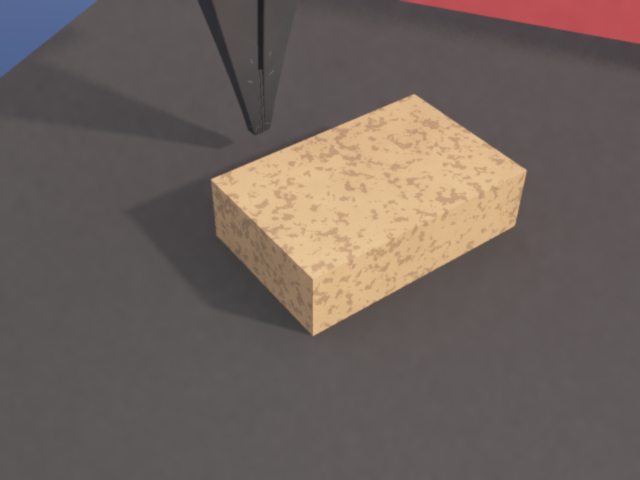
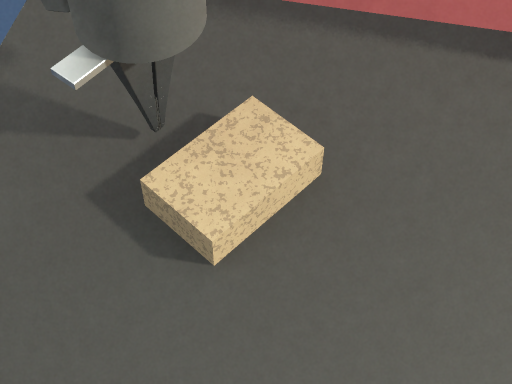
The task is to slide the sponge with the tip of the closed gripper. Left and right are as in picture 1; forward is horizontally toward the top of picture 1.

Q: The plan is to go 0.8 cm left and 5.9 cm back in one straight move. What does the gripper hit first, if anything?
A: The sponge
